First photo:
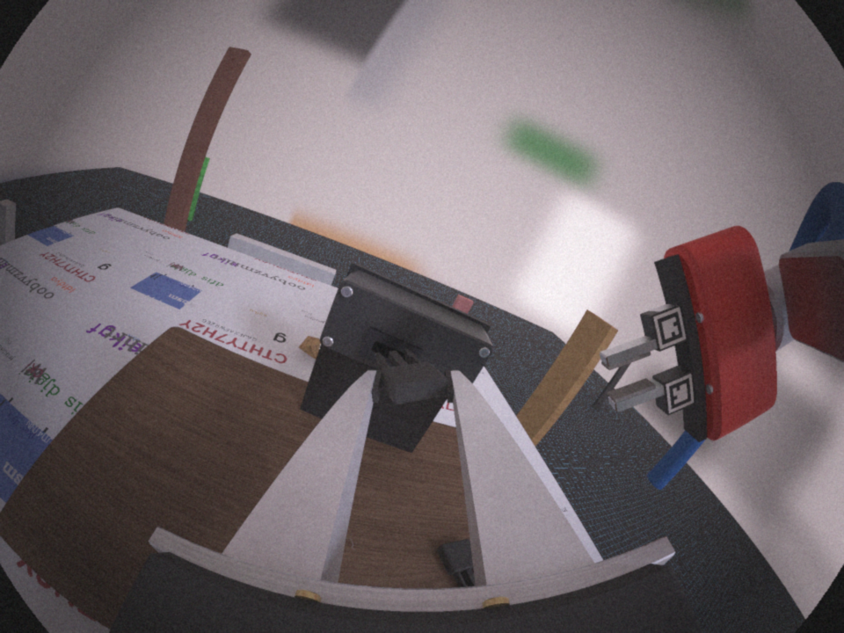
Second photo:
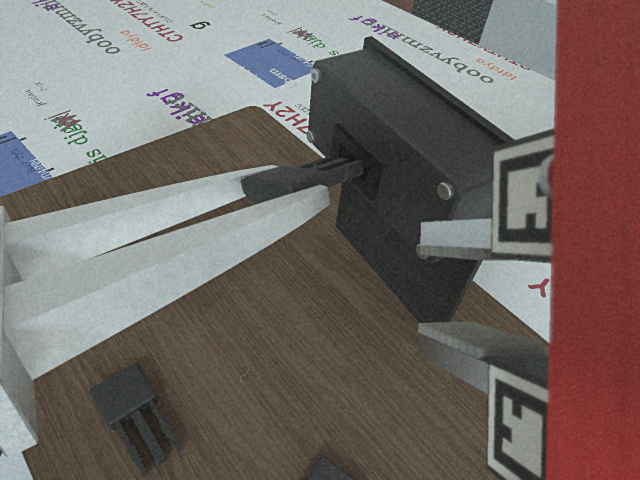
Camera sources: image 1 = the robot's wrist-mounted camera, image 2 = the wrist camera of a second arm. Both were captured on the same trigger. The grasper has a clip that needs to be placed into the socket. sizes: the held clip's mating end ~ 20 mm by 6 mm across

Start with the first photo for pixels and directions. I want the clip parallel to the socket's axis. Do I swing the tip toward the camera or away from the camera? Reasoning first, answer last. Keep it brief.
Tip at [392, 355]
30 mm back along its center line: [408, 375]
If it were straight, that would be at [386, 385]
The difference has a component of 11.6 px toward the camera
At about 1.84 px/mm, that's 11.6 / 1.84 = 6.3 mm
Its back end leans asin(6.3 / 30) = 12° that way, so its tip points away from the camera
So: Toward

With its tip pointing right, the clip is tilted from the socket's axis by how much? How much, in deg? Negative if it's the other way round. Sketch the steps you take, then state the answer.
Tip at [392, 355]
30 mm back along its center line: [408, 375]
If it were straight, that would be at [386, 385]
The difference has a component of 19.5 px right
At about 2.19 px/mm, that's 19.5 / 2.19 = 8.9 mm
Its back end leans asin(8.9 / 30) = 17° that way, so its tip points left
So: -17

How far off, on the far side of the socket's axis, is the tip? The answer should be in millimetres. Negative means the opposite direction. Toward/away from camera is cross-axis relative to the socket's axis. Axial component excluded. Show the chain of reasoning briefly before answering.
The first photo: tip at [392, 355], socket at [390, 353]
The second photo: tip at [345, 165], socket at [352, 162]
Let g be the gap along the axis, d the offset away from the first photo's camera, and s the offset to the right in the first photo
s ≈ 1.6 mm
In the first photo it looks 1.3 mm out along the axis: 0.46 g + 0.89 d - 0.01 s = 1.3
In the second photo it looks 3.1 mm out along the axis: 0.86 g + 0.29 d - 0.43 s = 3.1
Solving: g = 4.7 mm, d = -1.0 mm
So: -1.0

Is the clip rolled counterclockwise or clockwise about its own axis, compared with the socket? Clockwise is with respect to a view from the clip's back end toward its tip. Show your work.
Across its tip, its midline runs from [376, 358] to [408, 353]
Matched to the socket, that would run from [377, 351] to [406, 360]
So it's rolled about 25° counterclockwise
So: Counterclockwise

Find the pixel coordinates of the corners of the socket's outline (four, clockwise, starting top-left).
[375, 340], [409, 355], [404, 365], [370, 350]

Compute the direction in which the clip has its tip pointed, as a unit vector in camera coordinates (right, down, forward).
[-0.33, -0.18, 0.92]

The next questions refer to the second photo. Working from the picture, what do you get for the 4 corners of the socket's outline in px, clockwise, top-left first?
[339, 142], [368, 170], [365, 183], [338, 155]

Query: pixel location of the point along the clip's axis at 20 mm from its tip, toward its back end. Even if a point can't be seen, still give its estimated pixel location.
[315, 175]

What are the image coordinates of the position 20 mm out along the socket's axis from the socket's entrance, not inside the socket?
[313, 176]

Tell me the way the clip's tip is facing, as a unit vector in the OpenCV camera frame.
[0.63, -0.31, 0.71]

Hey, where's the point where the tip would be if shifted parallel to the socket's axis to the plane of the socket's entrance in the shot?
[354, 162]

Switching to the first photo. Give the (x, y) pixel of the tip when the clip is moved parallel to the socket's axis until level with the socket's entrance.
[393, 352]

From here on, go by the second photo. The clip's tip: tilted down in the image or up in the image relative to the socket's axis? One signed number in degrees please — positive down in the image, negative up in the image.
1
